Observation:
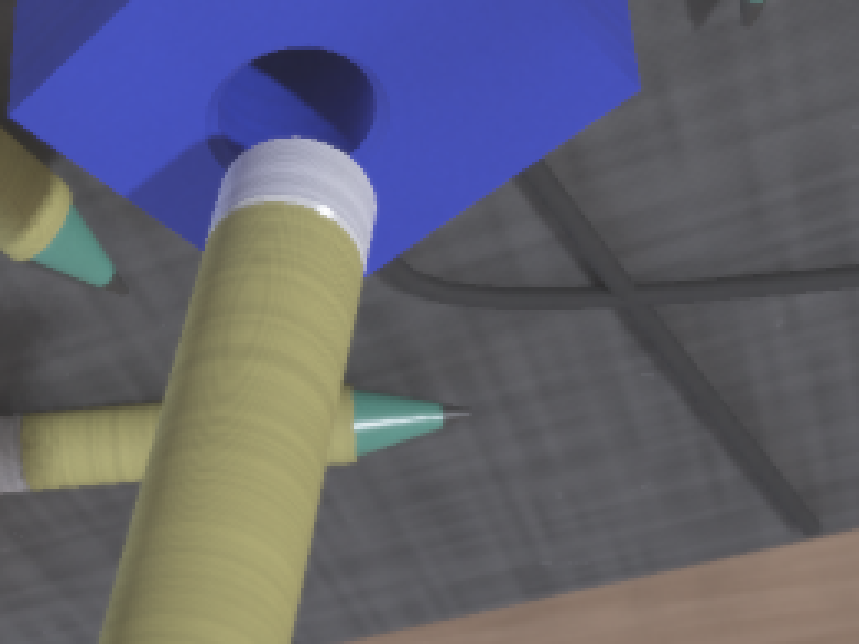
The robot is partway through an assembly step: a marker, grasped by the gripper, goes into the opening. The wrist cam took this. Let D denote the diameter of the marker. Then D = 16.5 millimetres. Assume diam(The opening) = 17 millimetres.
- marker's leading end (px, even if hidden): [298, 198]
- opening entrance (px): [296, 122]
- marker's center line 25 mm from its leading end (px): [258, 369]
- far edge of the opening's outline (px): [298, 183]
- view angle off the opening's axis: 43 degrees
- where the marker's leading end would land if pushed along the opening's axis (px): [296, 130]
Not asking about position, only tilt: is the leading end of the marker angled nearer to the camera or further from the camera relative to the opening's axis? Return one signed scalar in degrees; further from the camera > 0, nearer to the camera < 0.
6
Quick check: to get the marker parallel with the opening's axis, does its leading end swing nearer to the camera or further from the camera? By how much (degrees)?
6 degrees nearer
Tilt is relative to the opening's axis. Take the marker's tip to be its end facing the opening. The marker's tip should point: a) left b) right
a
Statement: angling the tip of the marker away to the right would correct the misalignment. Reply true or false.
false
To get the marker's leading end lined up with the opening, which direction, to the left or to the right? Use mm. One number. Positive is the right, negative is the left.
0.0
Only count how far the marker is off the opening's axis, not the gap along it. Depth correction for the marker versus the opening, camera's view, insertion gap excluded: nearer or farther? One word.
nearer
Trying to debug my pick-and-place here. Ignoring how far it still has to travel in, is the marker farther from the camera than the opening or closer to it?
Farther
